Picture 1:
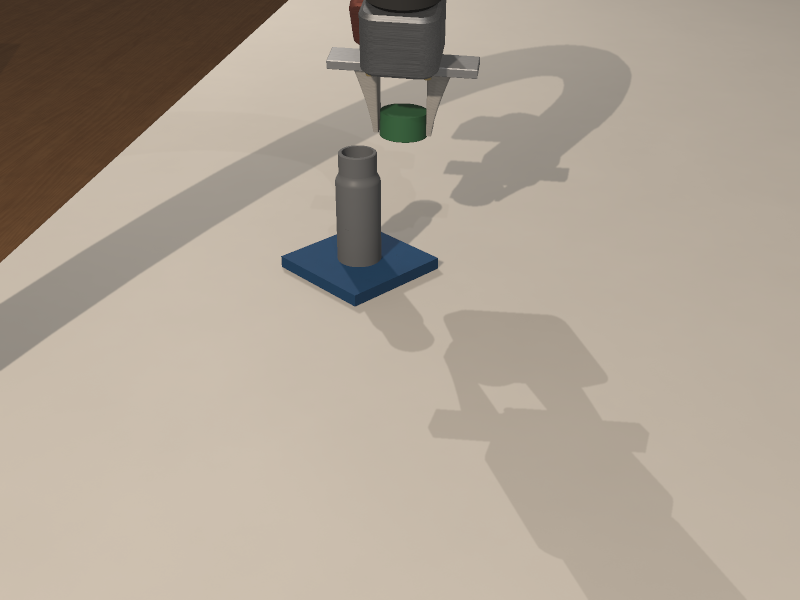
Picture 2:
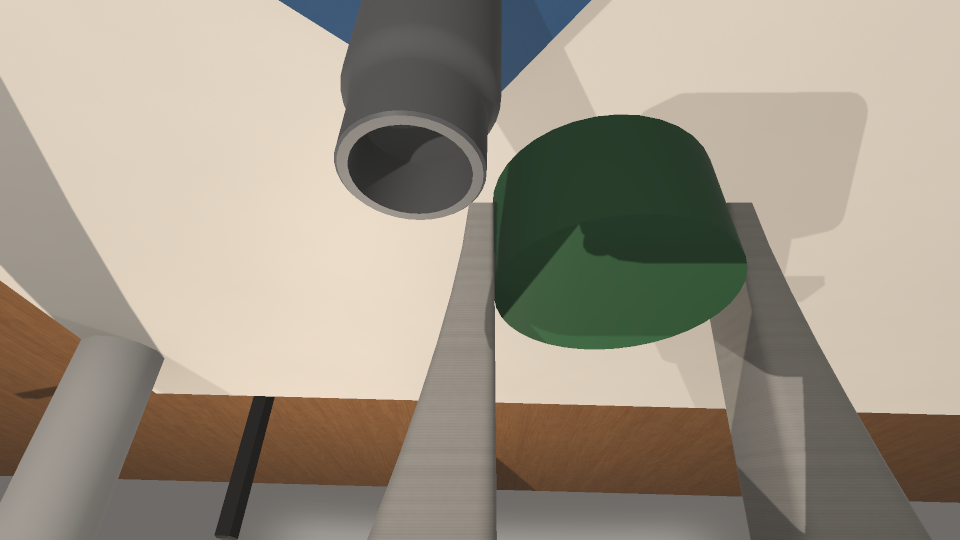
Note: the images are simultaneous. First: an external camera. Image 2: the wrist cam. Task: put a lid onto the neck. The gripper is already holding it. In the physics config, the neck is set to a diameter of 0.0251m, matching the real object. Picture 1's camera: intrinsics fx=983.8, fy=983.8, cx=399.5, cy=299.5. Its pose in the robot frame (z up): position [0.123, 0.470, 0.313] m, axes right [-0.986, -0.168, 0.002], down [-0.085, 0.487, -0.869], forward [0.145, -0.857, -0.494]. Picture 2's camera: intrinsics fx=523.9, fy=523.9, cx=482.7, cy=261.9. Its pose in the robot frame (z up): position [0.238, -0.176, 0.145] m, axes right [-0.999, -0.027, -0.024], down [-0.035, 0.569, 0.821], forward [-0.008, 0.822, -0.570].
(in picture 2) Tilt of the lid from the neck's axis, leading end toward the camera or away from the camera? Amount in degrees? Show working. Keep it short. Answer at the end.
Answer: If it were straight, the lid would be seen about 49° from end-on
It's seen about 48° from end-on
Its back end leans 49 - 48 = 1° toward the camera, so its leading end points away from the camera
So: Away, 1°
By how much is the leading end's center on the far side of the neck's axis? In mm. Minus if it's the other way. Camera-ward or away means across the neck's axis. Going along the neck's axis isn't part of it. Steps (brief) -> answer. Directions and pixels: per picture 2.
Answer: Picture 2: leading end at (599, 200), neck at (410, 173)
Picture 1: leading end at (403, 134), neck at (357, 151)
Let g be the gap along the axis, d the offset away from picture 2's camera, and s the offset to the right in picture 2
s ≈ 28.9 mm
In picture 2 it looks -0.7 mm out along the axis: 0.72 g + 0.67 d - 0.16 s = -0.7
In picture 1 it looks 10.4 mm out along the axis: 0.93 g - 0.35 d - 0.06 s = 10.4
Solving: g = 10.9 mm, d = -5.8 mm
So: -5.8
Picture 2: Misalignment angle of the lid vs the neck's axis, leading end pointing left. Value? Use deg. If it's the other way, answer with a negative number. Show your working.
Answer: Leading end at (599, 200)
10 mm back along its center line: (609, 256)
If it were straight, that would be at (607, 257)
The difference has a component of 1.9 px right
At about 7.63 px/mm, that's 1.9 / 7.63 = 0.2 mm
Its back end leans asin(0.2 / 10) = 1° that way, so its leading end points left
So: +1
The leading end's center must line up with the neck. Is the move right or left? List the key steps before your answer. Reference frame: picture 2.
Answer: Leading end at (599, 200), neck at (410, 173)
Gap along the axis ≈ 10.7 mm
Pushed straight on, it lands at (592, 147)
Its miss has a component of 180.9 px right
Scale that way ≈ 6.26 px/mm
Offset = 180.9 / 6.26 = 28.9 mm
So: Left
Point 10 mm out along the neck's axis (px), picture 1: (357, 137)
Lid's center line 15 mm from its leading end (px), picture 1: (404, 112)
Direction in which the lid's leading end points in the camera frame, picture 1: [-0.03, 0.88, 0.48]
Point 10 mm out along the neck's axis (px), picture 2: (404, 220)
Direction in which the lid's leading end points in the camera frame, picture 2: [0.00, -0.81, 0.59]
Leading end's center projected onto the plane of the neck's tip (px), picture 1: (403, 150)
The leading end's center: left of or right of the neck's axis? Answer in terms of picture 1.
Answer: Right
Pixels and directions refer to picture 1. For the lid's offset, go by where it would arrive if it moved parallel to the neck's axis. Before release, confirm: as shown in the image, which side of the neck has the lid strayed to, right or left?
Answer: Right
